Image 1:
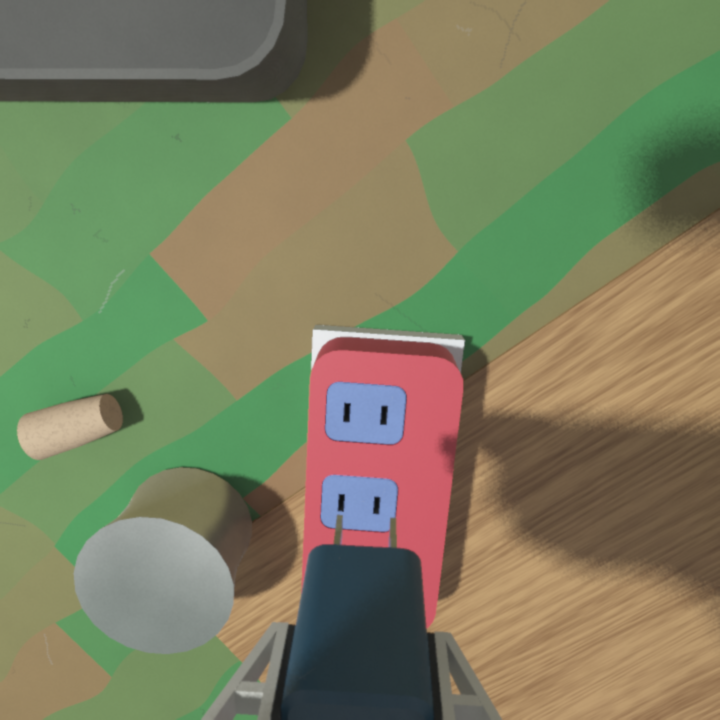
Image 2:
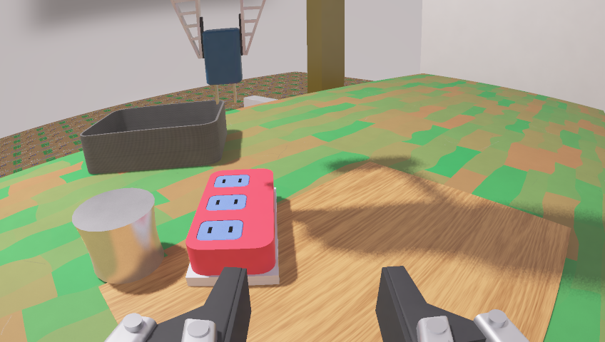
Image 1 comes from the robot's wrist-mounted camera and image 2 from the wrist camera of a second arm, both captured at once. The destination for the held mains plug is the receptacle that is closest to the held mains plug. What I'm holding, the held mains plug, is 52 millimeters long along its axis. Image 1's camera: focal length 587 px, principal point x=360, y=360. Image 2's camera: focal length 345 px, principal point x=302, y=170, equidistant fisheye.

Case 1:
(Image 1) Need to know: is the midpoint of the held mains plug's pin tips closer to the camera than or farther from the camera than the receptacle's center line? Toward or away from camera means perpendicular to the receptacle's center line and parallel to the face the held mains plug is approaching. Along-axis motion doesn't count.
farther
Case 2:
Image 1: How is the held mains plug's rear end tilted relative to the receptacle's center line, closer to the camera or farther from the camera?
farther
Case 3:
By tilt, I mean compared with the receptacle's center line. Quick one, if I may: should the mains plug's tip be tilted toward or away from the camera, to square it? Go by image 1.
Away
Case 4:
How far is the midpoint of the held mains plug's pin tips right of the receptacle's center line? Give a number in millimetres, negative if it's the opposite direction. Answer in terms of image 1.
+2
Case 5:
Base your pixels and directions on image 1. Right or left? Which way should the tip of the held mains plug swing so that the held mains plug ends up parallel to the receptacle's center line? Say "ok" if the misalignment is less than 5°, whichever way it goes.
ok
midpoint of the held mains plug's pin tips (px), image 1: x=366, y=525
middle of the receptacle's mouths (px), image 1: x=365, y=414
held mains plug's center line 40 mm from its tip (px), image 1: x=359, y=670
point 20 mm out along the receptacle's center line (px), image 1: x=363, y=438
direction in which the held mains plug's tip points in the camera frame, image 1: [0.04, -0.39, 0.92]
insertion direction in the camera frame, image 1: [0.03, -0.29, 0.96]
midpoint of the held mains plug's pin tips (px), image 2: x=226, y=102
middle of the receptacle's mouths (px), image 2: x=232, y=180
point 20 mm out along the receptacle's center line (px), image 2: x=229, y=156
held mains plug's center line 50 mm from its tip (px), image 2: x=221, y=32
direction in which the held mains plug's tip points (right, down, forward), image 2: [0.01, 0.87, 0.49]
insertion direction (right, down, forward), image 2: [0.02, 0.92, 0.40]
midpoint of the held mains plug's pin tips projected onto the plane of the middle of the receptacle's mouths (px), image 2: x=234, y=182
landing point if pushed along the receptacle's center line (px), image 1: x=370, y=424
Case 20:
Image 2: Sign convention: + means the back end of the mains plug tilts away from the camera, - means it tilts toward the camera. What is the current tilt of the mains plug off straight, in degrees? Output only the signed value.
-6
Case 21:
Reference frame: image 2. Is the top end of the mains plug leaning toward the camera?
Yes
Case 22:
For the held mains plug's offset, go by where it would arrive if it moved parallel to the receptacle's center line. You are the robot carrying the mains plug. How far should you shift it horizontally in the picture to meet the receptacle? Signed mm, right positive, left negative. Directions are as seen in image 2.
-1 mm
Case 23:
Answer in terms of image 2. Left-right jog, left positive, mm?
1 mm
